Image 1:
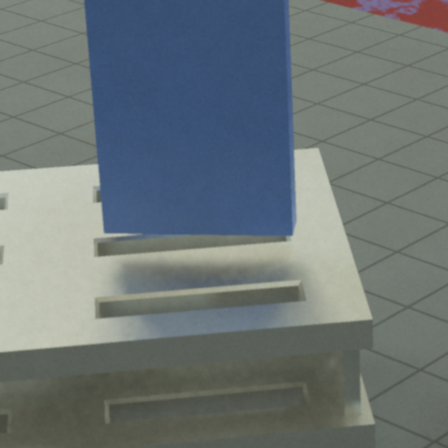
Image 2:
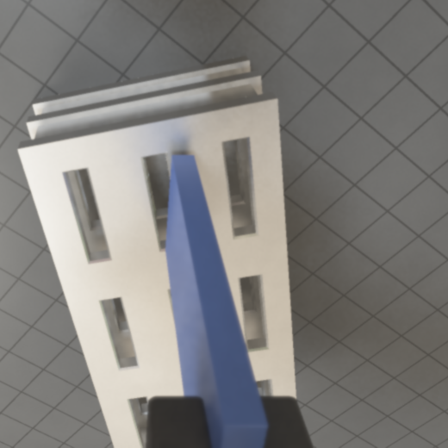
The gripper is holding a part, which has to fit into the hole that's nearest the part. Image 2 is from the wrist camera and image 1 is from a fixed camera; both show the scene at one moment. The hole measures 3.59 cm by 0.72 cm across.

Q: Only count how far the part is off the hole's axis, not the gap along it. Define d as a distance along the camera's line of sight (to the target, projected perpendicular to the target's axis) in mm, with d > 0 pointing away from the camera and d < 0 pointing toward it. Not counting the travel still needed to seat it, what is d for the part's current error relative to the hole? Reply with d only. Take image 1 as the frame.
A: -4.8
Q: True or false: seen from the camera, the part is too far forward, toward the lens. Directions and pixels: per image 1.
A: True
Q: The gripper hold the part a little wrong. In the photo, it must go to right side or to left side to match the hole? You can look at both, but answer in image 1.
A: Left side
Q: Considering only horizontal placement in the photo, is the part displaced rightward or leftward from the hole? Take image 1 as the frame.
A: It's displaced rightward.
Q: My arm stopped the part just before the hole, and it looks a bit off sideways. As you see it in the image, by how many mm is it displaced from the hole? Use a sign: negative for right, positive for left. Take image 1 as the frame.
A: -1.8 mm
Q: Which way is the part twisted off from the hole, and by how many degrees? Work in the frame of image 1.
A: Clockwise, 12°
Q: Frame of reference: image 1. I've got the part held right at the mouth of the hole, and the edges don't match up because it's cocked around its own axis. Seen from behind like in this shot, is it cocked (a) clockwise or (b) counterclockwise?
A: a
